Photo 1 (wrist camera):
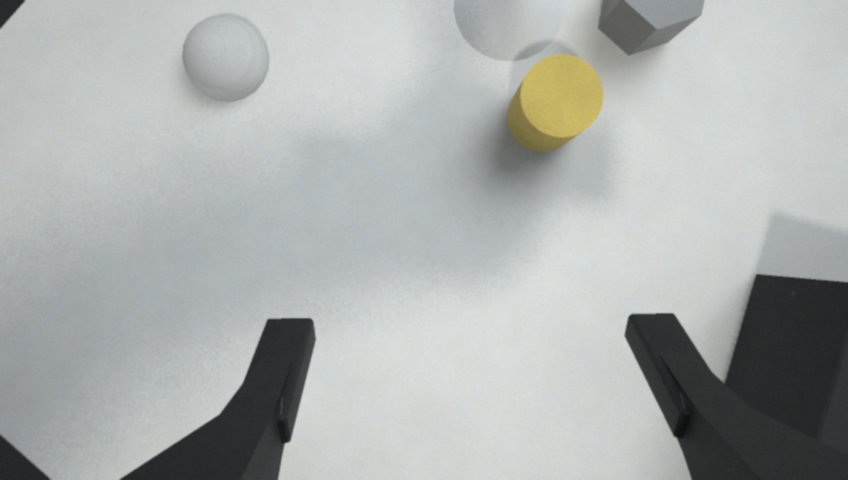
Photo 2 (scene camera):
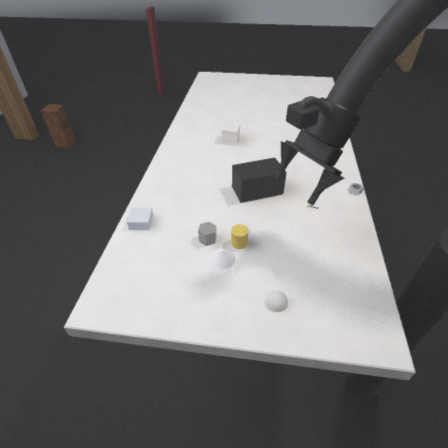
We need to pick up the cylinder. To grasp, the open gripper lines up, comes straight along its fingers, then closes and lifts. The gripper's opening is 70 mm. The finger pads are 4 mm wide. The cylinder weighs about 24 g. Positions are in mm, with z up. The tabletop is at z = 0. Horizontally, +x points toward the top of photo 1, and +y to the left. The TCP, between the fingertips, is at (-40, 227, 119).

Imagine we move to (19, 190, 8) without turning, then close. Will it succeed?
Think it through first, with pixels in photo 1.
Open fingertips: (455, 150) and (620, 148)
Their height above the table: 8 mm
Way in: clear.
The fingers overlap it by 3 mm from their tips.
They only catch its edge, so the first finger pushes it aside.
Answer: No

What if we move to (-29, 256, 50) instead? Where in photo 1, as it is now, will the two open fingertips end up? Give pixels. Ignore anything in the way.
(273, 266) and (472, 264)

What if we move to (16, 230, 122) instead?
(300, 78) and (615, 74)
